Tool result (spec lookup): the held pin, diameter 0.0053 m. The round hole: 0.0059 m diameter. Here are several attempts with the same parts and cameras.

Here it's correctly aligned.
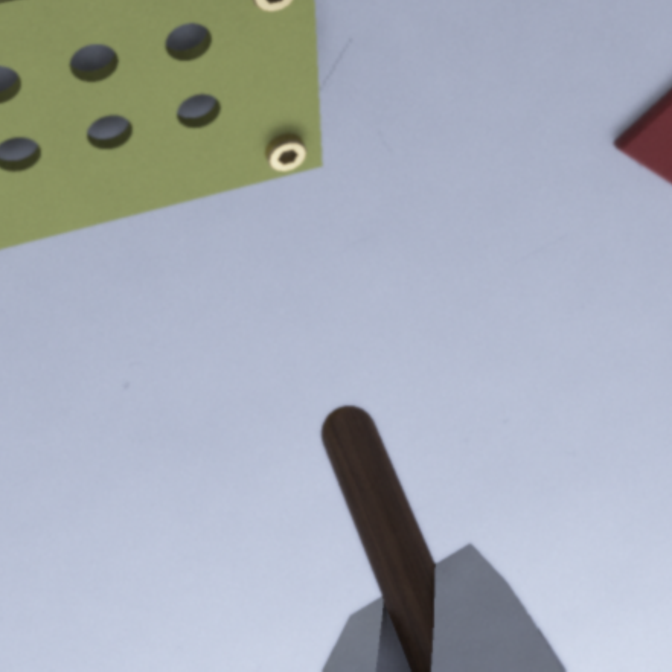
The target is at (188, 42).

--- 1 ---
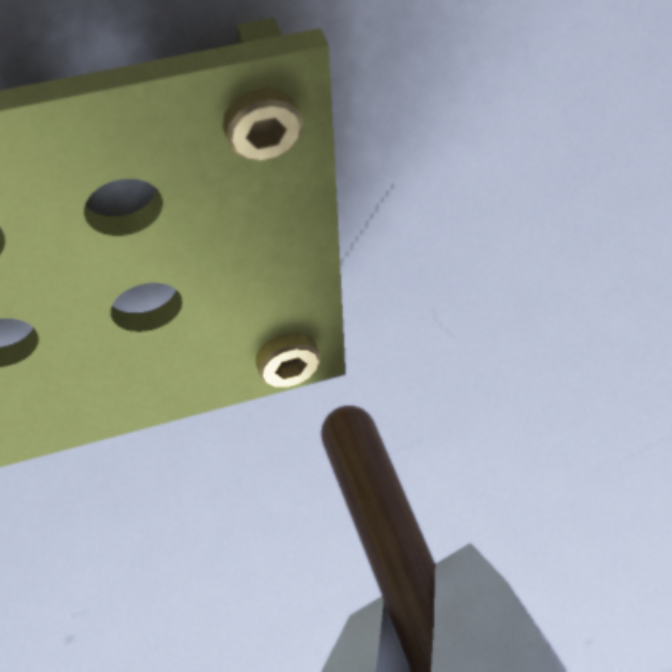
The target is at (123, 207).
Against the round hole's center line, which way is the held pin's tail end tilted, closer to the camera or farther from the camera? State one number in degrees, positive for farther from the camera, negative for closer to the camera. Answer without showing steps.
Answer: 3
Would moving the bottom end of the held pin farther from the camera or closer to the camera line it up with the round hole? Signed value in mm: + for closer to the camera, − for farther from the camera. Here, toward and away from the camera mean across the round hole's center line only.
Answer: 32.1
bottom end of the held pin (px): (339, 411)
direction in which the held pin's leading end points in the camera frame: [-0.37, -0.70, 0.61]
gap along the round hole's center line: 2.0 mm

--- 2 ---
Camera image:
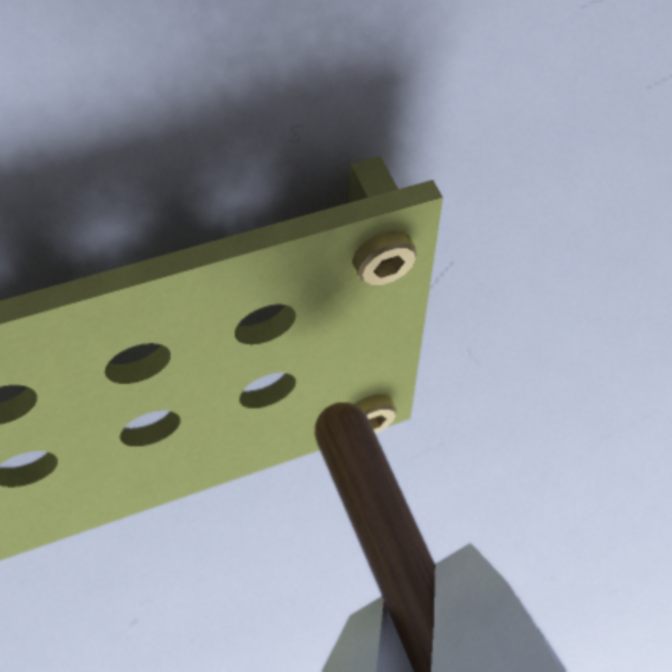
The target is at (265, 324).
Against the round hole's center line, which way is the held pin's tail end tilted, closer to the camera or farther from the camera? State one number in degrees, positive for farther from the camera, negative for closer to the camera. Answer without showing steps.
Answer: 1
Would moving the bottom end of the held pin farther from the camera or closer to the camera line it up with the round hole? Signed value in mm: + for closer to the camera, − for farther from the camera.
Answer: 8.4
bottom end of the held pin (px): (332, 407)
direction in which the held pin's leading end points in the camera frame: [-0.41, -0.74, 0.53]
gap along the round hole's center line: 6.1 mm

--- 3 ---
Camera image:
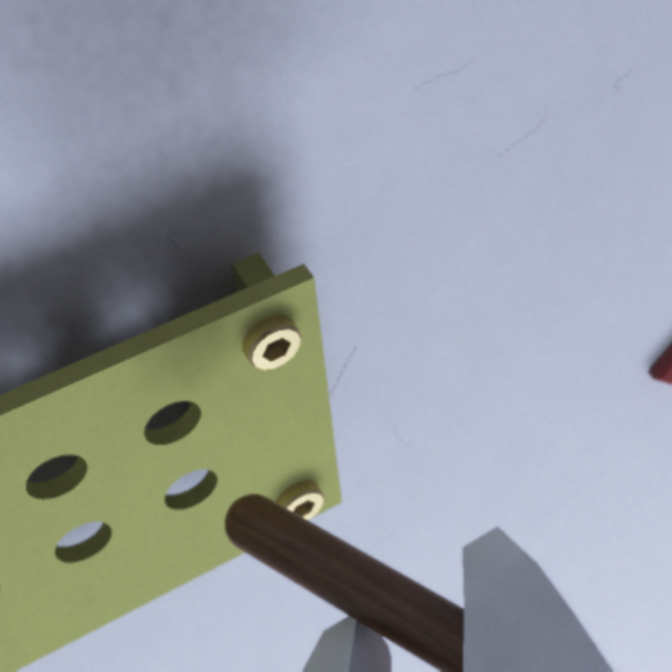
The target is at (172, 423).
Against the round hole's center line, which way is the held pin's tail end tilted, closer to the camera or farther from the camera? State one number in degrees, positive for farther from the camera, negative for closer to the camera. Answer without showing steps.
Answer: -7
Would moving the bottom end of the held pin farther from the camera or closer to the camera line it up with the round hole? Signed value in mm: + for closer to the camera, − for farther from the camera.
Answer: 3.3
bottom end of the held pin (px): (233, 511)
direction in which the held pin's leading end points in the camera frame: [-0.79, -0.28, 0.55]
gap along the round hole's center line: 10.1 mm

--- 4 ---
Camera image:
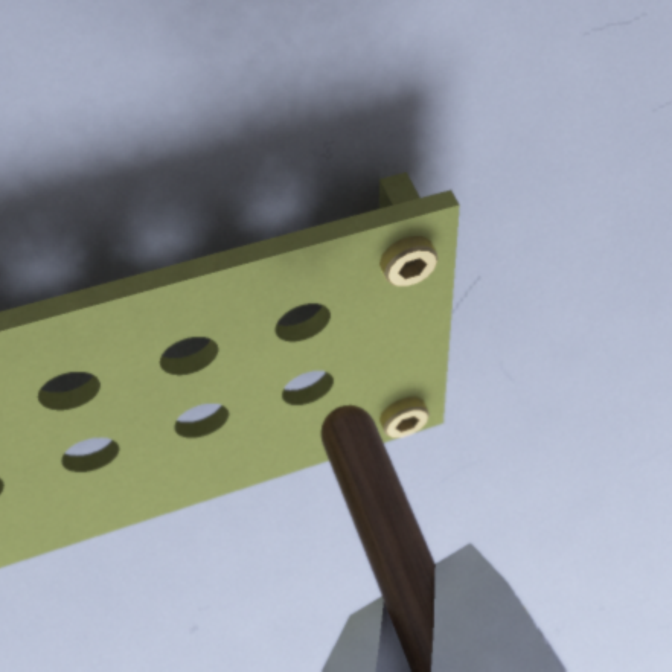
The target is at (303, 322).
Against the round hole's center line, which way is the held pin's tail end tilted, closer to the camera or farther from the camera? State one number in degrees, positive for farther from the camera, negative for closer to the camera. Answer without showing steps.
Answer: 0
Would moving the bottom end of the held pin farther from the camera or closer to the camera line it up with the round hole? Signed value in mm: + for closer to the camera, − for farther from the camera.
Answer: 0.0
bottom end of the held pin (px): (339, 411)
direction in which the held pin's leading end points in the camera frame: [-0.37, -0.70, 0.61]
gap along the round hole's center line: 11.2 mm

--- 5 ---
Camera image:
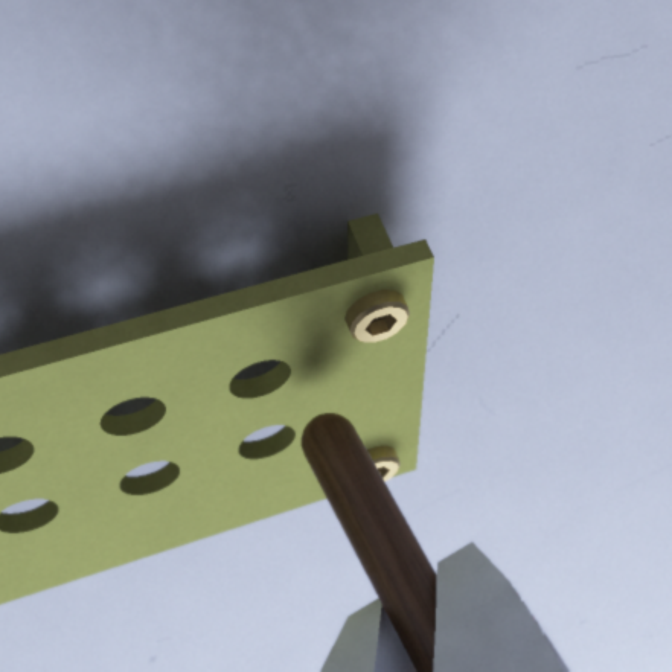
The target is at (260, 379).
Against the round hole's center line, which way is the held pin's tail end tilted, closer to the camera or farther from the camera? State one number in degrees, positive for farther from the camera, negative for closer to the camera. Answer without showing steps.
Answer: 0
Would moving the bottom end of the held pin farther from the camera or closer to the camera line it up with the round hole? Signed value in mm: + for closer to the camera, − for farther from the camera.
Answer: 5.5
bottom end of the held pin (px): (317, 419)
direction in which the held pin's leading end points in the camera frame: [-0.47, -0.68, 0.56]
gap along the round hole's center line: 3.0 mm

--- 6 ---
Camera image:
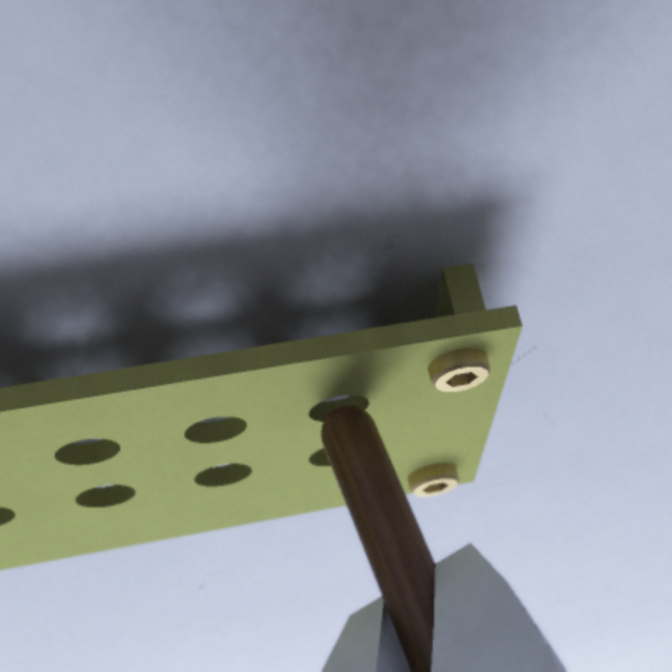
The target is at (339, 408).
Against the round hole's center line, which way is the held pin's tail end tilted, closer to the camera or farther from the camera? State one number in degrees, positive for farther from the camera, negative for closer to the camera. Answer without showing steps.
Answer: -9
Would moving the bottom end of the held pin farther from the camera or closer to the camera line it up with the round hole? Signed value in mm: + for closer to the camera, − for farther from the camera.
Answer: 0.0
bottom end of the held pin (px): (339, 411)
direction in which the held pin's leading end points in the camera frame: [-0.37, -0.70, 0.61]
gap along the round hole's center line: 0.3 mm

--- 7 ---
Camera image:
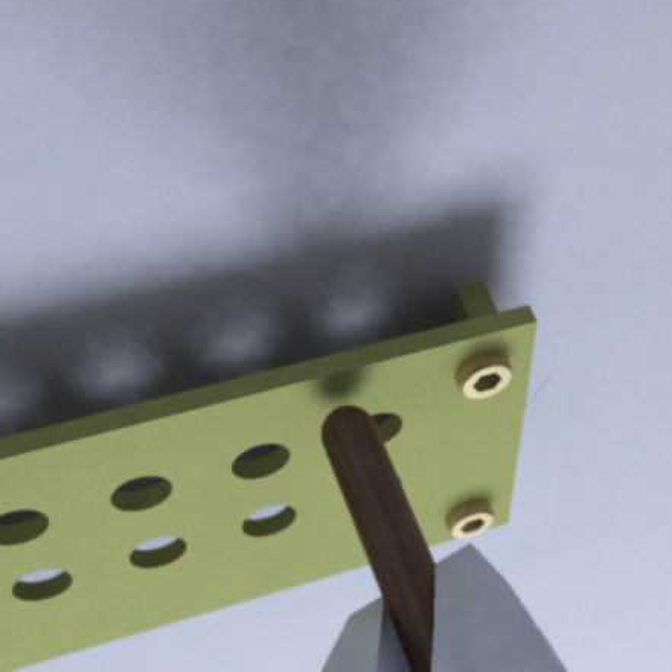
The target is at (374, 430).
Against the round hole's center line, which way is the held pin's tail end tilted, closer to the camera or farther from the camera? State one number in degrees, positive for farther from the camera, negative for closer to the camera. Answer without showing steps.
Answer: 2
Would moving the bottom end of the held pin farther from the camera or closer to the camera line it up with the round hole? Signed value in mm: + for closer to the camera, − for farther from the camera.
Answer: -7.2
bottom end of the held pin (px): (339, 411)
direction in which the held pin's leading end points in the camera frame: [-0.37, -0.70, 0.61]
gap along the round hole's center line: 1.1 mm
